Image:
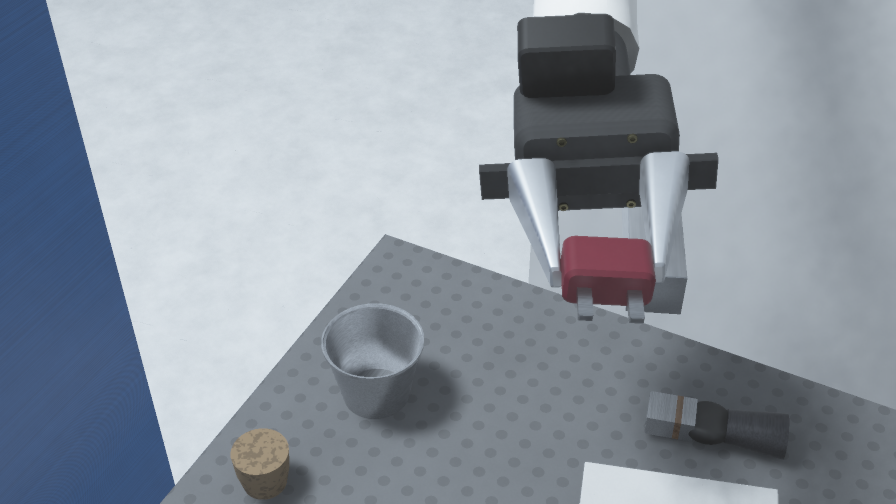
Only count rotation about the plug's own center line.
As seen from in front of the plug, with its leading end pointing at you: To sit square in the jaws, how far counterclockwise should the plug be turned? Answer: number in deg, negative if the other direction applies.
7
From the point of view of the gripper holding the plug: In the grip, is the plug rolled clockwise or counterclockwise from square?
Counterclockwise
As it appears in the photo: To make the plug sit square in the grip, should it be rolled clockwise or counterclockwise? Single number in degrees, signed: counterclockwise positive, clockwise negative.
7
